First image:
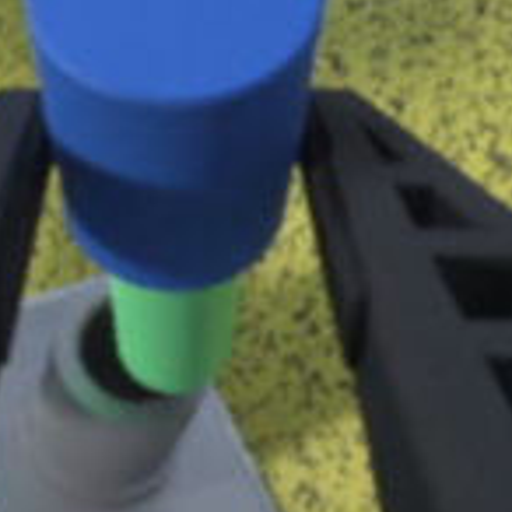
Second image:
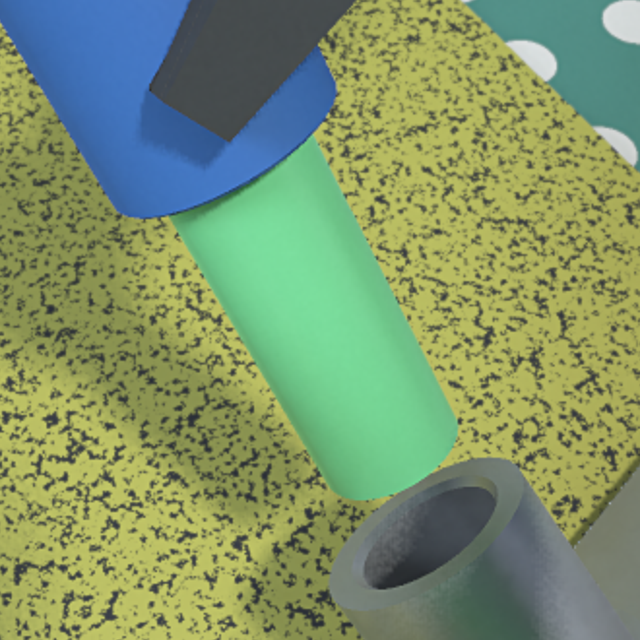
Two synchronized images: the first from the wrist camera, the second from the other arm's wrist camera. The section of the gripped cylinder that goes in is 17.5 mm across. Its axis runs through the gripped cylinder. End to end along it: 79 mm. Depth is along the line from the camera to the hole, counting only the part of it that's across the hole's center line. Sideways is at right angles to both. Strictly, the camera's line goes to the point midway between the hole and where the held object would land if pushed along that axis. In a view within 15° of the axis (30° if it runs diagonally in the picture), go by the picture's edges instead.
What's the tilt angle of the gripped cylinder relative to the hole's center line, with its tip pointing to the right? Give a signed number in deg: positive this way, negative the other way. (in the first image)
10
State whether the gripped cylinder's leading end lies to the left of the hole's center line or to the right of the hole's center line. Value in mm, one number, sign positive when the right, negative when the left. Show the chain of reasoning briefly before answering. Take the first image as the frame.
Tip at (175, 337), hole at (137, 346)
Gap along the axis ≈ 9.4 mm
Pushed straight in, it lands at (162, 364)
Its miss has a component of 30.4 px to the right
Scale that way ≈ 6.21 px/mm
Offset = 30.4 / 6.21 = 4.9 mm
=> 4.9
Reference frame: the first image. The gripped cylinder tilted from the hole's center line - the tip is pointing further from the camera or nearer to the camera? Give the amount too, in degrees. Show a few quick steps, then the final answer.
Tip at (175, 337)
50 mm back along its center line: (175, 160)
If it were straight, that would be at (272, 138)
The difference has a component of 52.2 px nearer to the camera
At about 6.68 px/mm, that's 52.2 / 6.68 = 7.8 mm
Its back end leans asin(7.8 / 50) = 9° that way, so its tip points further from the camera
=> 9° further
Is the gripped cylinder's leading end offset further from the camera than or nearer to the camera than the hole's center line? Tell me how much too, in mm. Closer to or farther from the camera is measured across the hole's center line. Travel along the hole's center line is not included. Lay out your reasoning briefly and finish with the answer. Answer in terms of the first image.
The first image: tip at (175, 337), hole at (137, 346)
The second image: tip at (390, 448), hole at (423, 531)
Let g be the gap along the axis, d the offset away from the first image's camera, and s the offset to the right in the first image
s ≈ 4.9 mm
In the first image it looks 3.5 mm out along the axis: 0.48 g + 0.88 d - 0.03 s = 3.5
In the second image it looks 10.3 mm out along the axis: 0.9 g + 0.14 d + 0.41 s = 10.3
Solving: g = 9.4 mm, d = -1.0 mm
=> 1.0 mm nearer
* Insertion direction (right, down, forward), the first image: [-0.22, 0.62, 0.76]
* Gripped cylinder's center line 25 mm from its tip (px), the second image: (300, 285)
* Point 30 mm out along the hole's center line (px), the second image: (282, 334)
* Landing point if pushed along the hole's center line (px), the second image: (431, 506)
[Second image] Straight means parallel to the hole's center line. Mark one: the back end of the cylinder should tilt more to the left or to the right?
left
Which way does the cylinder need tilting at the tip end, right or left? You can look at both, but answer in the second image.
Right
